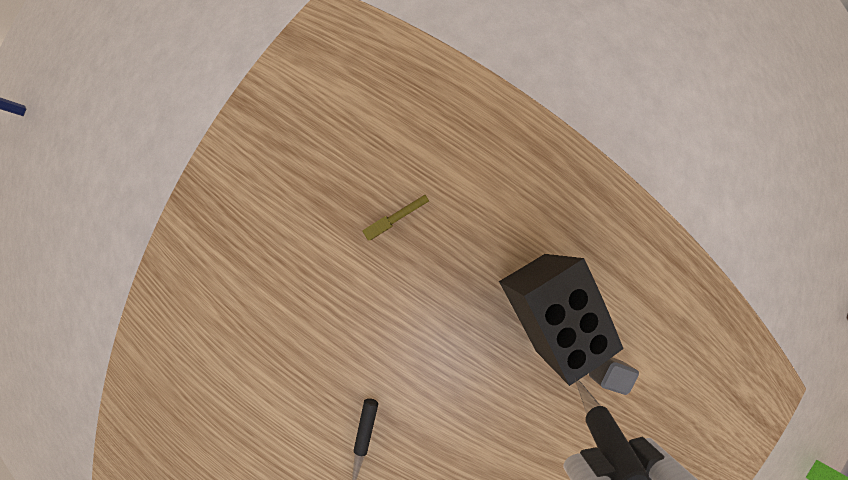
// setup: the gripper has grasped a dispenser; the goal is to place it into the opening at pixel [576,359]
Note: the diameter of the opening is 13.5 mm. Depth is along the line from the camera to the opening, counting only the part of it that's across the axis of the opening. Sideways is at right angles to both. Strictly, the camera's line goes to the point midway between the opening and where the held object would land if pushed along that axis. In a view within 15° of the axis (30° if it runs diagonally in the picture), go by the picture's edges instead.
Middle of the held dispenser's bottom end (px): [576, 379]
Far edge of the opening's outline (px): [583, 365]
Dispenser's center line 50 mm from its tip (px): [597, 416]
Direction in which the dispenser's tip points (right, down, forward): [0.19, 0.00, 0.98]
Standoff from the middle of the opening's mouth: 6.8 mm
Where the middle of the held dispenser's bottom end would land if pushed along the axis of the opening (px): [572, 375]
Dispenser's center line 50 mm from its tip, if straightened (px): [613, 414]

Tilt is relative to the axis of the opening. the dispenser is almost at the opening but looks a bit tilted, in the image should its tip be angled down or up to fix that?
its tip should be angled down.

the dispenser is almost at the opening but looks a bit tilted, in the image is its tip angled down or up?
its tip is angled up.

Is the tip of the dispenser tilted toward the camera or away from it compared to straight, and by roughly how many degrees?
Away from the camera, 8°

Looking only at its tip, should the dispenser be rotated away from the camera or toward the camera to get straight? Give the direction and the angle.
Toward the camera, 8°

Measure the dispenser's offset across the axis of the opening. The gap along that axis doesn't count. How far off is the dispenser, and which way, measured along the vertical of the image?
9.5 mm toward the bottom

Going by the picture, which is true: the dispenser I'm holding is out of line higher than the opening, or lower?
lower
